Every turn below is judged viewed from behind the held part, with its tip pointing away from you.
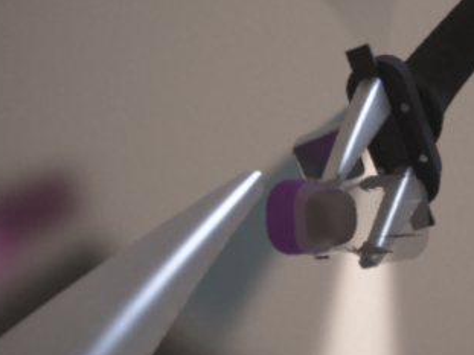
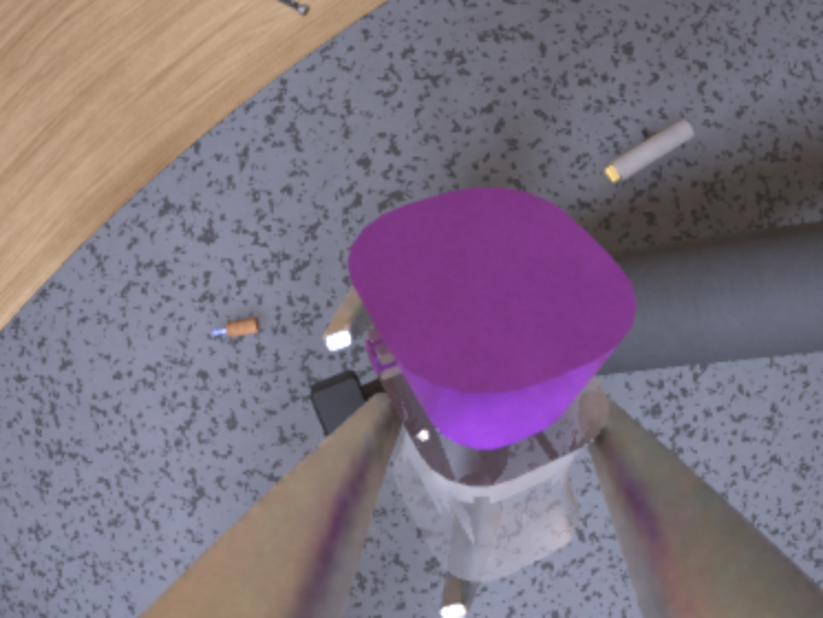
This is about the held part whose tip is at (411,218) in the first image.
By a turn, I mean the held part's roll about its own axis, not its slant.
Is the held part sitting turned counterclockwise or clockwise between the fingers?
Counterclockwise
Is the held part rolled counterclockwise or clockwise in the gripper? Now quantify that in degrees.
Counterclockwise, 28°
